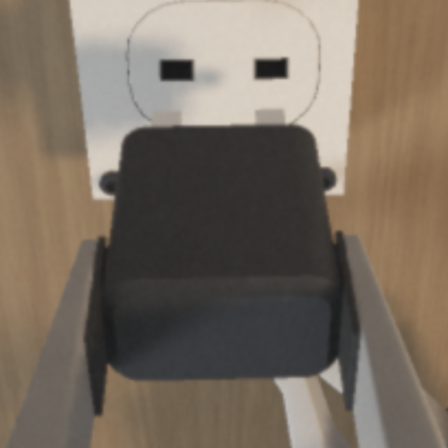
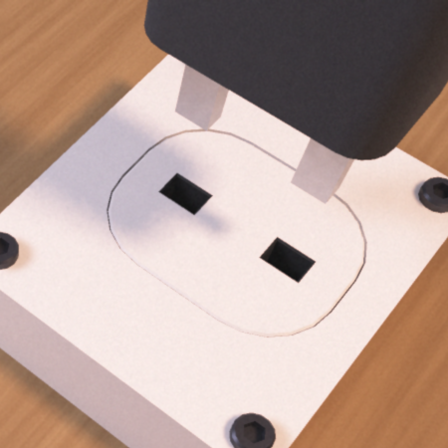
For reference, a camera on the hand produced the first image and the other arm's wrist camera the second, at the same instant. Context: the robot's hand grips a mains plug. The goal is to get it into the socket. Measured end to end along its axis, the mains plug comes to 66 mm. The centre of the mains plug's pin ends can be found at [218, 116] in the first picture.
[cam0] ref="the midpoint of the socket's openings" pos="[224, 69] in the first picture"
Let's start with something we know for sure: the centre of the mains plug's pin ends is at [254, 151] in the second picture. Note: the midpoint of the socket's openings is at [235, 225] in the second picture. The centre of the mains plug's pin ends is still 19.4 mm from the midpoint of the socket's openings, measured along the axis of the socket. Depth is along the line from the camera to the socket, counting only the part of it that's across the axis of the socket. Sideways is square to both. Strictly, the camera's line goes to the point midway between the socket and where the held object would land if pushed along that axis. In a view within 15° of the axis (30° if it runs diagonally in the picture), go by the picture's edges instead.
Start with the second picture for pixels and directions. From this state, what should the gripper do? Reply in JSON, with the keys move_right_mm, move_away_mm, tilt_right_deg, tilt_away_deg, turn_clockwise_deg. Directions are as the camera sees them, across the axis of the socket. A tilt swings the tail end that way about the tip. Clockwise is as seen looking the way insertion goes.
{"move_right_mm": 1.6, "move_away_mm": -0.1, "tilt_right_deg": 0, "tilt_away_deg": 0, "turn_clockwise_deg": 0}
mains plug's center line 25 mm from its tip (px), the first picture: [219, 186]
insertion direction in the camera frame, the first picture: [-0.02, -0.58, 0.81]
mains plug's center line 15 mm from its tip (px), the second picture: [280, 80]
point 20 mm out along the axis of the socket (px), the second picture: [264, 152]
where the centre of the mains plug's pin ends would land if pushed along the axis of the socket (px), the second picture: [227, 222]
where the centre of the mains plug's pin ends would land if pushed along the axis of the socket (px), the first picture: [217, 71]
